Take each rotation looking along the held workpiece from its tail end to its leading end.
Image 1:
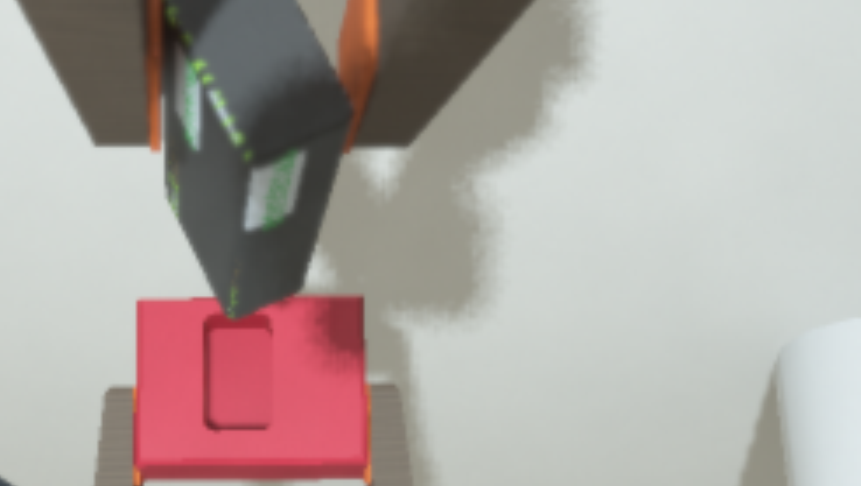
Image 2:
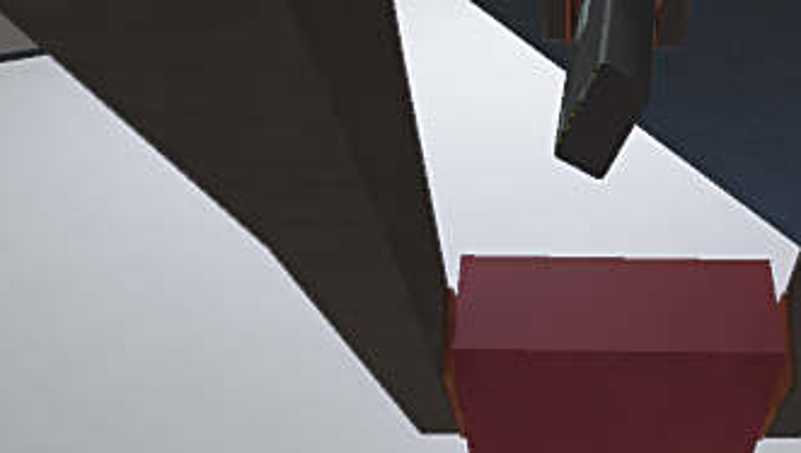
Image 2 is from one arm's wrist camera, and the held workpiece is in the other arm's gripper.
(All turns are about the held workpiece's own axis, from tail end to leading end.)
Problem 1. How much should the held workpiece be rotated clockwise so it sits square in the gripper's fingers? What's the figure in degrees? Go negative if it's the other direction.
+25
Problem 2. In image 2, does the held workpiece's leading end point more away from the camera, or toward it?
toward
